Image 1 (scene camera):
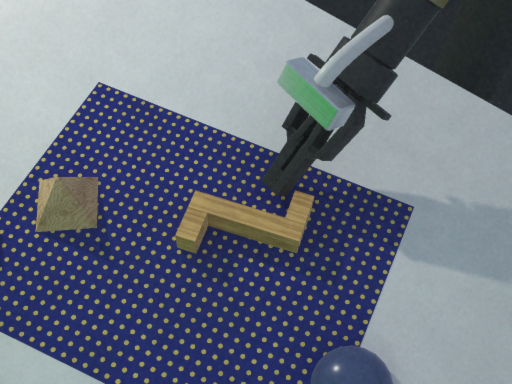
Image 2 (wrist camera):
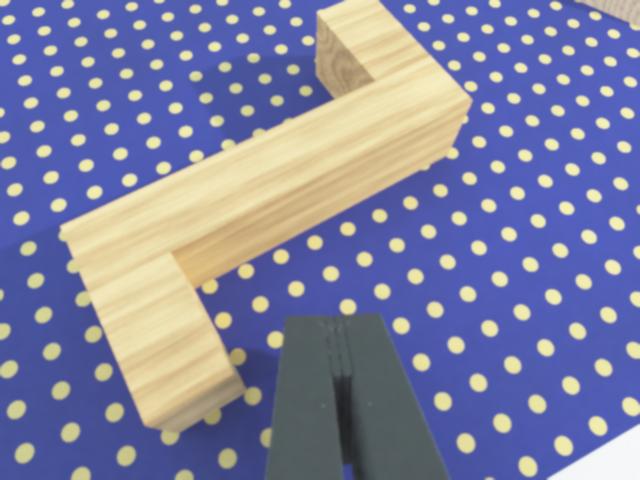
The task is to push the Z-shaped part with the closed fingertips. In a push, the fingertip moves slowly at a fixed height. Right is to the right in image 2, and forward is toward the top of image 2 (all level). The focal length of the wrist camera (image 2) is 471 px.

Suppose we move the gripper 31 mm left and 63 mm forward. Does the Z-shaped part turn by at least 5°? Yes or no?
Yes

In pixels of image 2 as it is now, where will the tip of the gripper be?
(225, 138)

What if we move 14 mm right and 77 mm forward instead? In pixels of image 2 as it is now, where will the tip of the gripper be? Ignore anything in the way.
(375, 104)
